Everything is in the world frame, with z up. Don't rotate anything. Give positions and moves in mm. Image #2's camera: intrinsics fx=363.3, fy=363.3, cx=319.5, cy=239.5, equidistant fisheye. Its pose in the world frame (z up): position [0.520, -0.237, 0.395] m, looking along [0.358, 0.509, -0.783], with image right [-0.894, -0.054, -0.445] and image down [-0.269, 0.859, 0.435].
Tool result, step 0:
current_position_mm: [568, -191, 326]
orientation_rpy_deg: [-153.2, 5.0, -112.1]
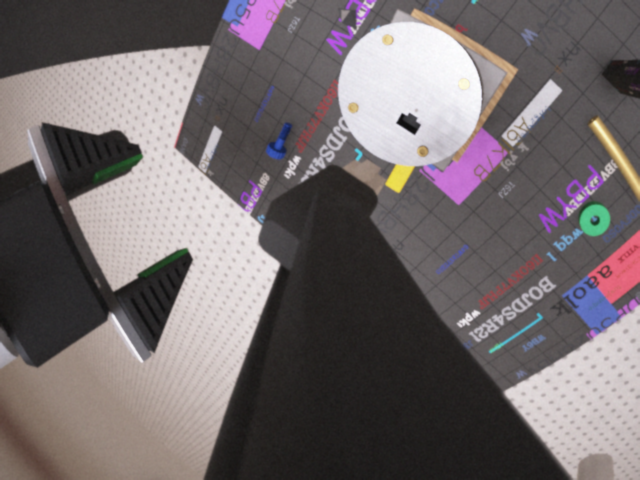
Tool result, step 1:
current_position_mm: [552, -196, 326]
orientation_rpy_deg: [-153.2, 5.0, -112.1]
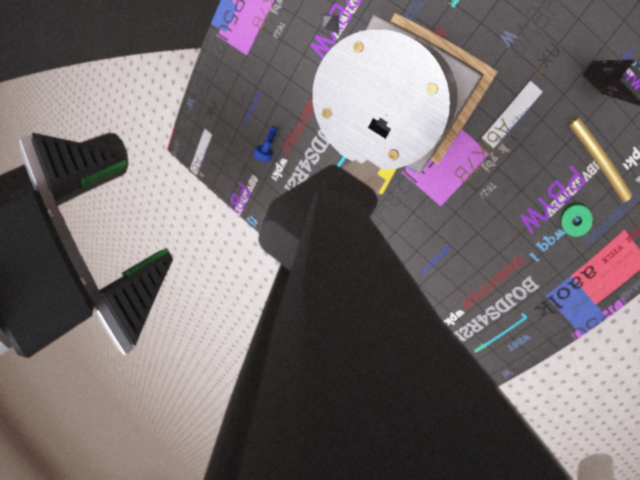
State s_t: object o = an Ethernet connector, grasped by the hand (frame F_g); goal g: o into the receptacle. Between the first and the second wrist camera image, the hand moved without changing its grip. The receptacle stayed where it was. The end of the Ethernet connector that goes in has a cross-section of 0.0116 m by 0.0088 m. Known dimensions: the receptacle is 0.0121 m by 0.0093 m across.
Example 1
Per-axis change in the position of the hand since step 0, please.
[-16, -5, 0]
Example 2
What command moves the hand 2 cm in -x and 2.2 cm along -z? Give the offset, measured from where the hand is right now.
[-20, 0, -22]
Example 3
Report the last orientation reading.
[-153.2, 5.0, -112.1]
